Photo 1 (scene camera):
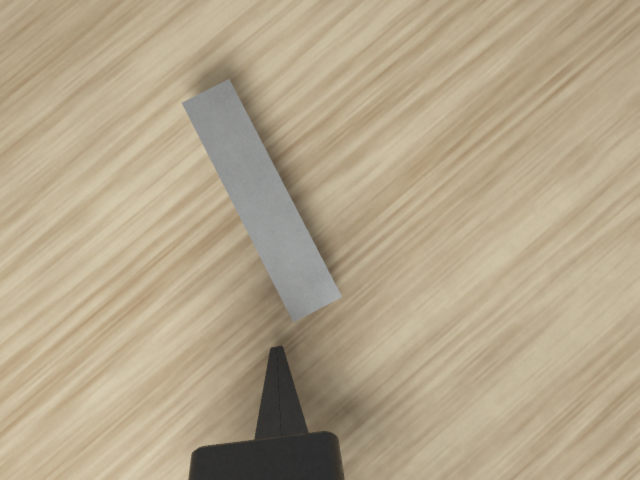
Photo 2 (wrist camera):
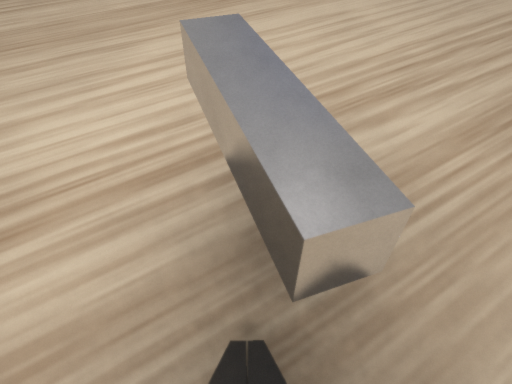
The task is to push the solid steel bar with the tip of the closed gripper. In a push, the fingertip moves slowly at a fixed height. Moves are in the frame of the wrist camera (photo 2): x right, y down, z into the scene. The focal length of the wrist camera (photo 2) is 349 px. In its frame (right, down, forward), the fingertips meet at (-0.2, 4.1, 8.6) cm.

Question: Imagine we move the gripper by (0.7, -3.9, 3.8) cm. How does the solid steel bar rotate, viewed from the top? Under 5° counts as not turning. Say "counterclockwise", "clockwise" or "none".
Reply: counterclockwise

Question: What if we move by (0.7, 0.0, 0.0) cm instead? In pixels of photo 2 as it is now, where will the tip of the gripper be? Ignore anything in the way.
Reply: (275, 357)

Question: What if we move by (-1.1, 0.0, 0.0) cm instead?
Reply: (200, 357)

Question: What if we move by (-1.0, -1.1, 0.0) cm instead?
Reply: (206, 314)

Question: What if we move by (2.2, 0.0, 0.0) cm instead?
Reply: (338, 356)

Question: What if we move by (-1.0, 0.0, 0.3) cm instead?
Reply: (206, 351)
